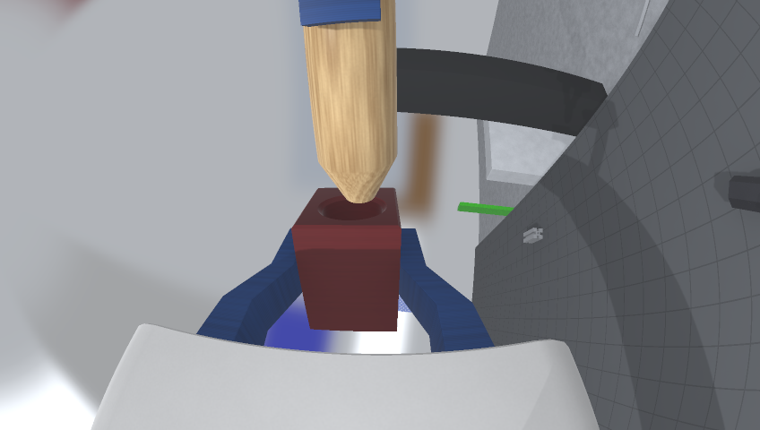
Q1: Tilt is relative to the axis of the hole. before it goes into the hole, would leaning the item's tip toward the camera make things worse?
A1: no
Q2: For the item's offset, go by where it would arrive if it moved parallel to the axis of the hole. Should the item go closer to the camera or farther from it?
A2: Farther
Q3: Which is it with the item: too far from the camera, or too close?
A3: Too close to the camera, 21 mm.
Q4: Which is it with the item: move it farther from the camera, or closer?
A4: Move it farther from the camera, 21 mm.
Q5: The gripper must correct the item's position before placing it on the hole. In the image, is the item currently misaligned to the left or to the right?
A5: To the right
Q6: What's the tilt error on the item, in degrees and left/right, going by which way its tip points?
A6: 3° right
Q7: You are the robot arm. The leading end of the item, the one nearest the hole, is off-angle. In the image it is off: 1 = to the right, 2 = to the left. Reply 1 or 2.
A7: 1
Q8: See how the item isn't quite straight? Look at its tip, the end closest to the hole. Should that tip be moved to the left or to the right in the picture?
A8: Left
